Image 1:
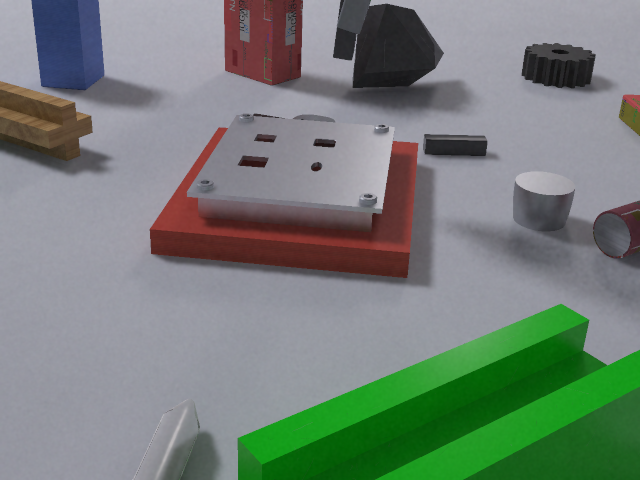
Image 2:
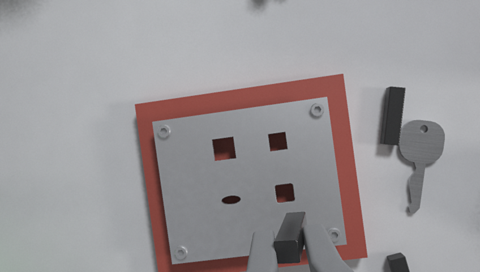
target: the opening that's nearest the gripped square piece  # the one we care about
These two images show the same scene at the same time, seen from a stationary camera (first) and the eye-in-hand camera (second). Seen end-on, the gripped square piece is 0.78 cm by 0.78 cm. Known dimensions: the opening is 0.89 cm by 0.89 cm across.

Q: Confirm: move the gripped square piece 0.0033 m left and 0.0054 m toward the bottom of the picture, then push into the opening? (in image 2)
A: No. That move goes the wrong way. Swing the gripped square piece's tail end 10° right and 7° toward the top of the picture, pivoting on its tip. Shift the gripped square piece 0.0033 m left and 0.0054 m toward the top of the picture. Then push it straight in.
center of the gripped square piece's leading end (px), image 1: (343, 55)
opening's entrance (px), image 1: (324, 142)
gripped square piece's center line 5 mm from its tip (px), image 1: (345, 43)
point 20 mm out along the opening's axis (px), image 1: (326, 96)
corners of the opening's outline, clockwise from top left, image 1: (315, 138), (336, 139), (334, 147), (312, 145)
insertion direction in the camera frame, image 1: [-0.04, 0.89, 0.46]
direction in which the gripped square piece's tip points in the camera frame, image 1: [-0.11, 0.77, 0.63]
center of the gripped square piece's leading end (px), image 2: (296, 221)
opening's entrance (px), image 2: (284, 193)
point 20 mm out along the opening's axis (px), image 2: (286, 200)
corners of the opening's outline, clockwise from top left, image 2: (274, 185), (292, 183), (295, 201), (276, 203)
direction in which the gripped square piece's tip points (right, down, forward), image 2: [0.25, -0.15, 0.96]
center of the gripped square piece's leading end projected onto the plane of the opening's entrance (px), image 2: (291, 204)
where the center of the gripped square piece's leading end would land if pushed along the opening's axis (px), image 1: (339, 141)
